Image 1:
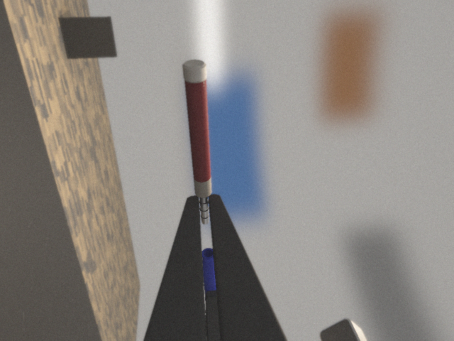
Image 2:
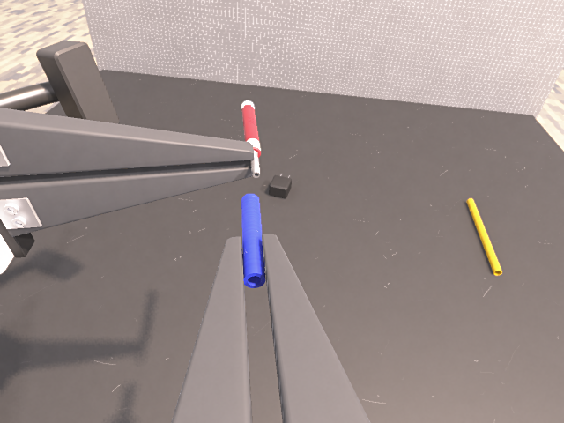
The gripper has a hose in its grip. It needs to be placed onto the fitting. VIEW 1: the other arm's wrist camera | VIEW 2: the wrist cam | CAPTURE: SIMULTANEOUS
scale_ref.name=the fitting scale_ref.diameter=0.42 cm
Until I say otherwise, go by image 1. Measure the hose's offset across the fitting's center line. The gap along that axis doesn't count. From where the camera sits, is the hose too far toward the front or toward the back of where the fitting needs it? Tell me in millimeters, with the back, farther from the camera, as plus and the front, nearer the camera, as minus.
-3.7 mm
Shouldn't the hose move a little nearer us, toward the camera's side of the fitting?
No
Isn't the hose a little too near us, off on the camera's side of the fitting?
Yes
